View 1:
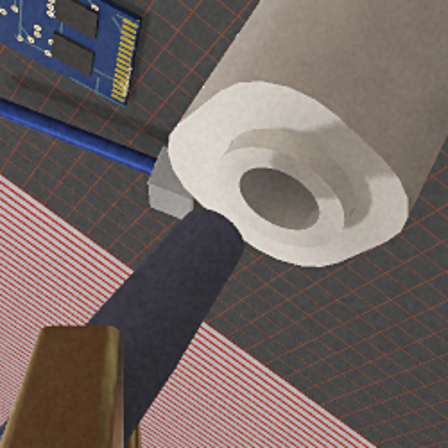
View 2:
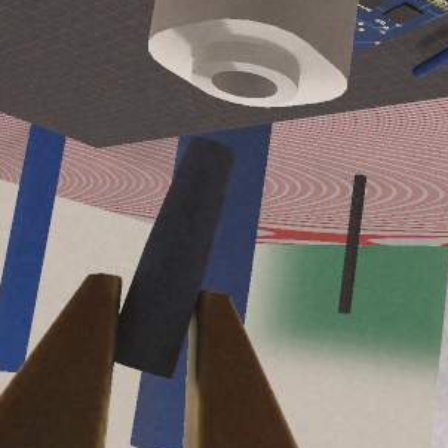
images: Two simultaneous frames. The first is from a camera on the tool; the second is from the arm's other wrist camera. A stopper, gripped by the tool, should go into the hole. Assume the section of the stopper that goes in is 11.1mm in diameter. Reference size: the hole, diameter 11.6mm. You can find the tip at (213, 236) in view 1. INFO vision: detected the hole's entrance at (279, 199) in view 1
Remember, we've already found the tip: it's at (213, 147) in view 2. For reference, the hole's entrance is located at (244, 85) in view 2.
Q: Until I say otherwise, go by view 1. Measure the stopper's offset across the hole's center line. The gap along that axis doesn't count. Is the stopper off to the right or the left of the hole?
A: It's off to the left.
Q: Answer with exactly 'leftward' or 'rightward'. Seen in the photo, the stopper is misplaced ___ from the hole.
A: leftward
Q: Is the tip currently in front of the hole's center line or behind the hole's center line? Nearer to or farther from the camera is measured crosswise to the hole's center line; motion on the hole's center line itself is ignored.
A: In front
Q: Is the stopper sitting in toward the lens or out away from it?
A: in
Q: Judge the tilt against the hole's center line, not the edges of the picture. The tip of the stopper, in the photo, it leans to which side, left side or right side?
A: right
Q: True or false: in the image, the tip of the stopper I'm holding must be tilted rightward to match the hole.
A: False
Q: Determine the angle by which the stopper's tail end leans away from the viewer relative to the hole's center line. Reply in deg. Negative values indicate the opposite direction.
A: -9
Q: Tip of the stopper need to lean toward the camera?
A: Yes
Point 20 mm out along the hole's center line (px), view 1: (212, 315)
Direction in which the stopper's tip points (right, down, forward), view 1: [0.43, -0.66, 0.61]
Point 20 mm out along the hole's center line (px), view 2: (227, 197)
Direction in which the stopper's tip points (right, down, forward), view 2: [0.30, -0.94, 0.17]
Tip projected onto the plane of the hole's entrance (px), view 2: (222, 88)
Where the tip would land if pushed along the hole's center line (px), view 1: (250, 175)
